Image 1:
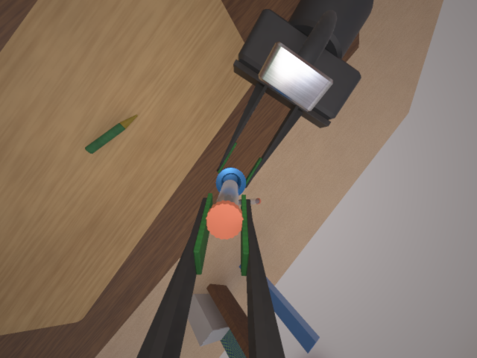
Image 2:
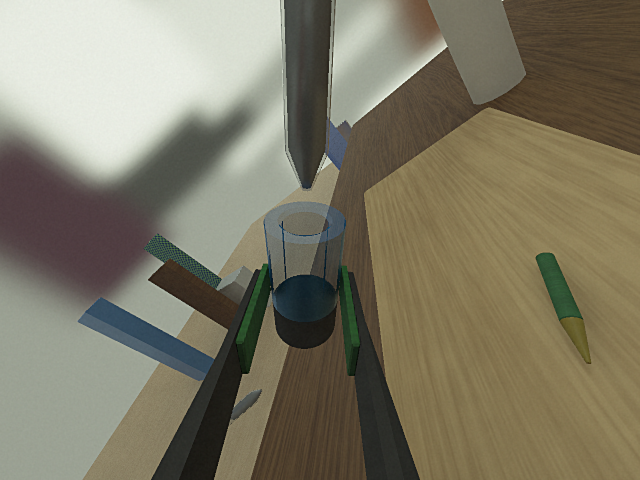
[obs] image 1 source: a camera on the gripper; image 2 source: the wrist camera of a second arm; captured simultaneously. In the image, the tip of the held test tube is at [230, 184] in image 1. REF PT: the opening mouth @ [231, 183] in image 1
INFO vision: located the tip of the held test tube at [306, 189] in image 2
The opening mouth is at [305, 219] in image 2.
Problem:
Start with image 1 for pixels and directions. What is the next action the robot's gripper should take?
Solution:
Tilt the held test tube's tail end 3° to the right and 5° toward the top of the picture, pivoting on its tip. Then push it straight in.
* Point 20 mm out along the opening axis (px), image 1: [231, 185]
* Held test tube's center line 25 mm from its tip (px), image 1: [229, 190]
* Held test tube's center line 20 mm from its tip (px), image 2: [307, 128]
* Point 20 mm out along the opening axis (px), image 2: [305, 168]
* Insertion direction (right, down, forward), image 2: [-0.03, 0.82, 0.57]
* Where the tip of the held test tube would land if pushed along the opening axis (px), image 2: [306, 218]
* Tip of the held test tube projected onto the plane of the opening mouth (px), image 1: [230, 183]

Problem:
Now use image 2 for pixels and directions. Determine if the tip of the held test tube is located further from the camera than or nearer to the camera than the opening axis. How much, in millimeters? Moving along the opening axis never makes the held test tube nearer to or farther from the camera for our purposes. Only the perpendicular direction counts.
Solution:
0.8 mm further
